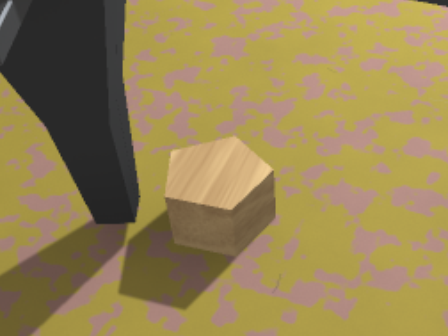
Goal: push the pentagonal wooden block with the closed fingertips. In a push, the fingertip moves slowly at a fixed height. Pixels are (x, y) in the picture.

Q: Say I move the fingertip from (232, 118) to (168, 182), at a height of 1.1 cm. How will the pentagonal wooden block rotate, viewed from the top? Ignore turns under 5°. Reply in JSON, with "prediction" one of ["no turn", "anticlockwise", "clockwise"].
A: {"prediction": "anticlockwise"}
